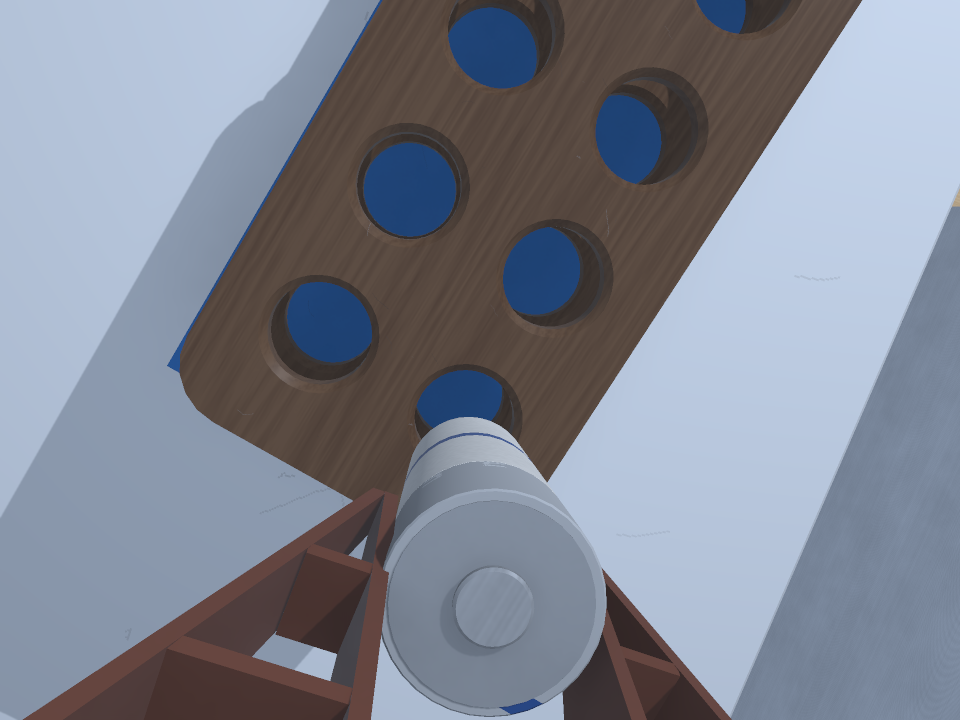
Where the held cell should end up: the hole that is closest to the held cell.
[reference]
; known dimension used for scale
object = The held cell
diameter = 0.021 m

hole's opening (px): (465, 421)
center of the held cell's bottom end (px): (468, 476)
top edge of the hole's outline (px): (464, 371)
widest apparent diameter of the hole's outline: 101 px
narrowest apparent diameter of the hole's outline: 97 px
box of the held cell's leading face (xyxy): [408, 417, 527, 535]
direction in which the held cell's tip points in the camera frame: [-0.05, -0.03, 1.00]
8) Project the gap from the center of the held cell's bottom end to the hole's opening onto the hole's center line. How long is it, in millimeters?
Hard to tell when looking along the axis: roughly 21 to 40 mm. A side view would settle it.
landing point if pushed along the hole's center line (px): (457, 423)
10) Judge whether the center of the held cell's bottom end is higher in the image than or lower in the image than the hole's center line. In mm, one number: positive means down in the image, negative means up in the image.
+0.5
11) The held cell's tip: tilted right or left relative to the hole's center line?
right
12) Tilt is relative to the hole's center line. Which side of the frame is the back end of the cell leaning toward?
Left
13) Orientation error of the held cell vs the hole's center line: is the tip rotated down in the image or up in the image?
down
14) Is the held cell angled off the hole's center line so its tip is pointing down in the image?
yes
